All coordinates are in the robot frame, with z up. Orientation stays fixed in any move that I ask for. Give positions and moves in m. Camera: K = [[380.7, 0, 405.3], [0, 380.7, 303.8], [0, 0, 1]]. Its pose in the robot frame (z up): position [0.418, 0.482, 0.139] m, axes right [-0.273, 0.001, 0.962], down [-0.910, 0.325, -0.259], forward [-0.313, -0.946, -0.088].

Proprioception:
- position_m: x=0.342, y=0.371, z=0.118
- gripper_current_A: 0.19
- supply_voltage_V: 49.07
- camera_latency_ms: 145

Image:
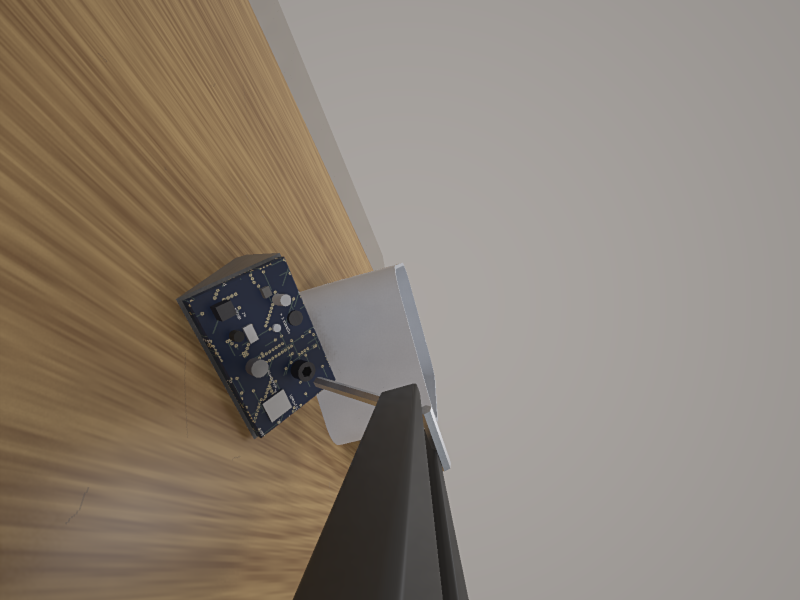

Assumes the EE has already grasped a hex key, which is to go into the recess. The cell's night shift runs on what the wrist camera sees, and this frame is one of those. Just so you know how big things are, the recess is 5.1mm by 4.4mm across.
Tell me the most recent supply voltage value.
49.07 V
